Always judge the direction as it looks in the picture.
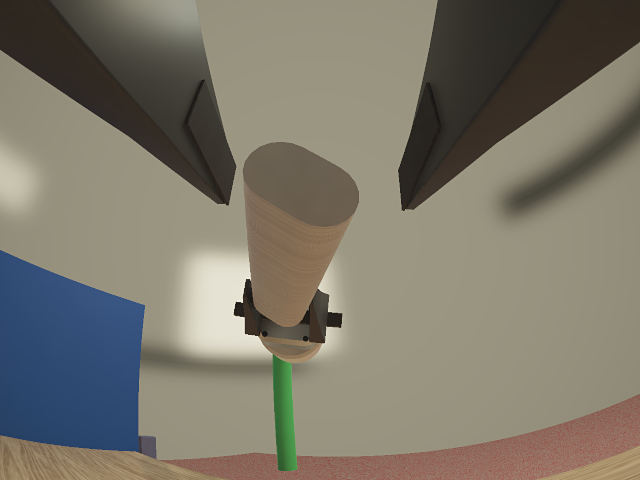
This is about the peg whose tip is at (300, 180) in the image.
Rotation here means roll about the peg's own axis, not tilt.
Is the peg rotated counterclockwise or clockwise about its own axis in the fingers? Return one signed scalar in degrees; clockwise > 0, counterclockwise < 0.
25
